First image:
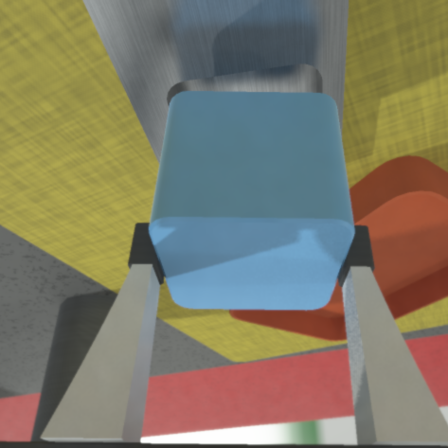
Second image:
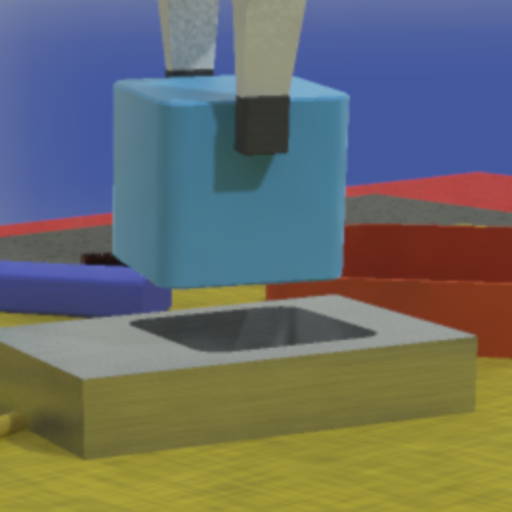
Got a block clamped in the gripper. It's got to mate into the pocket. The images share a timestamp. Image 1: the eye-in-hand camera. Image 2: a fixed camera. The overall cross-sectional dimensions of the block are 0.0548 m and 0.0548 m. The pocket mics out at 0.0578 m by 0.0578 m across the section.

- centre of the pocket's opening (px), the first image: [251, 135]
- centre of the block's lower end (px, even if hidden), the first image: [252, 153]
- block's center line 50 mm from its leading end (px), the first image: [251, 271]
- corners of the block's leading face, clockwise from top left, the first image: [169, 91], [337, 93], [314, 200], [189, 198]
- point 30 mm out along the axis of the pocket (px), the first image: [254, 191]
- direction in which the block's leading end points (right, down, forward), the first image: [0.01, -0.85, 0.52]
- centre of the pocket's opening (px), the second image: [250, 328]
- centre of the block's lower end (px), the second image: [224, 266]
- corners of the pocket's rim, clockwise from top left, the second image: [118, 321], [289, 304], [389, 335], [206, 354]
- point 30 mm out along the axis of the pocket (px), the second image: [251, 224]
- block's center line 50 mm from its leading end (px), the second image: [228, 90]
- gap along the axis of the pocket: 18.6 mm
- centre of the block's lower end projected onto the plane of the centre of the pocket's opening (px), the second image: [224, 330]
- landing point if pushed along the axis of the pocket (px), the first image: [250, 119]
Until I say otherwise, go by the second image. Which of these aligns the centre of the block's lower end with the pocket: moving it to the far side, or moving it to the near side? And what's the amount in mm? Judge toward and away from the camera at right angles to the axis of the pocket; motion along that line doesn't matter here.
far side, 3.0 mm
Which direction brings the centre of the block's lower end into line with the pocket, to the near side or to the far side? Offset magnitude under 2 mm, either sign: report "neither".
far side
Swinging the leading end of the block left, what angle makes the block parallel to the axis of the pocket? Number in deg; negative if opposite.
-1
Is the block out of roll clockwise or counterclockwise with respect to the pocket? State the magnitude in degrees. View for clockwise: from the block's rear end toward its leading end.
clockwise, 9°
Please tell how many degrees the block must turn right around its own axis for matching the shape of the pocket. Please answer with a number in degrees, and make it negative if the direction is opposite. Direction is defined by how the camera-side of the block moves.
9
